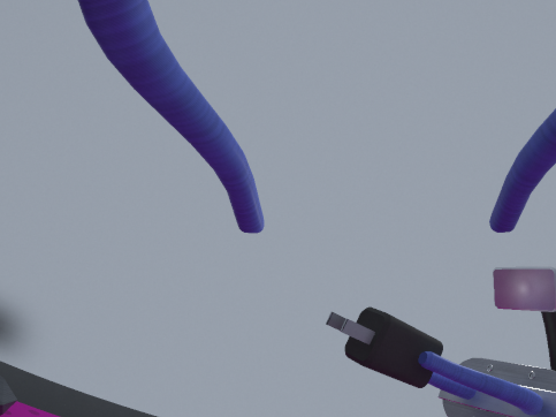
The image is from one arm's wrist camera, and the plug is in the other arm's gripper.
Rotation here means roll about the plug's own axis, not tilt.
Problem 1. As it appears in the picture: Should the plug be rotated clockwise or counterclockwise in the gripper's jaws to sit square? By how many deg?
Counterclockwise, 9°
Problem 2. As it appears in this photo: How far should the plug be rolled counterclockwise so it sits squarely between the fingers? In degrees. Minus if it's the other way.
+9
